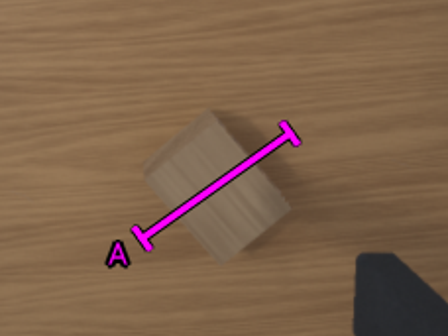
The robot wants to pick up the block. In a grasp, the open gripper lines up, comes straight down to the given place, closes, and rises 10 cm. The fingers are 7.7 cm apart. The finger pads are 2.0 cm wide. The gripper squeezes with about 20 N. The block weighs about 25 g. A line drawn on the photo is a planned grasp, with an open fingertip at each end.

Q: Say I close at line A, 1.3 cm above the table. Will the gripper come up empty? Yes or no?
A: No
